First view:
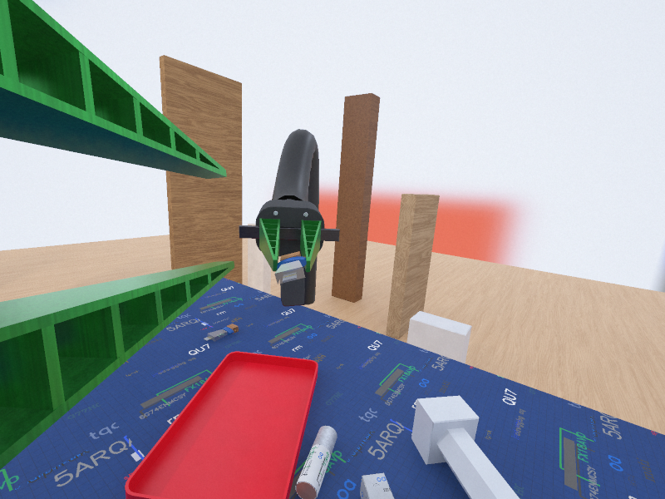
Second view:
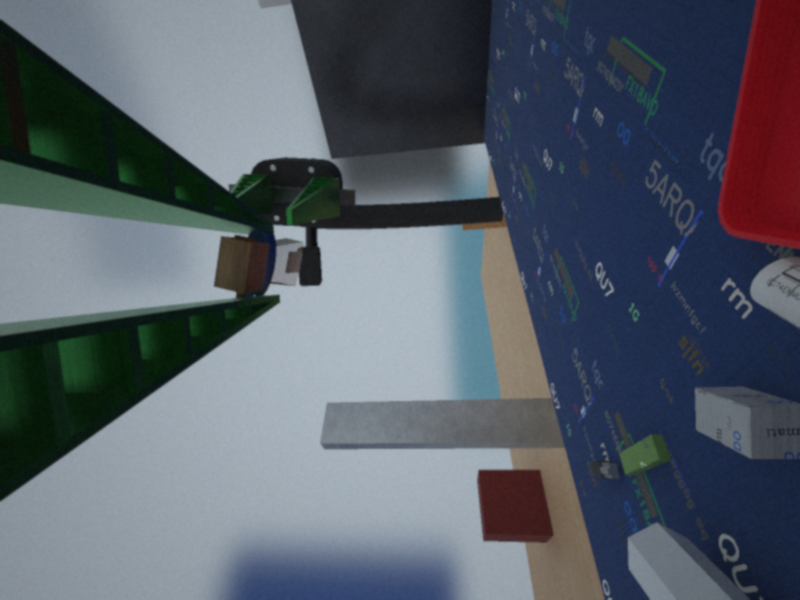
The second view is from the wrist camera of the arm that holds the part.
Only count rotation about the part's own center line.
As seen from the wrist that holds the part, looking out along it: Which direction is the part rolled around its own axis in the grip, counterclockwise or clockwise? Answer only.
clockwise
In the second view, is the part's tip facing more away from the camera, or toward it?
away
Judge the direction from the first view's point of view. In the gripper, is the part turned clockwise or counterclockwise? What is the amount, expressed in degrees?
counterclockwise, 16.4 degrees
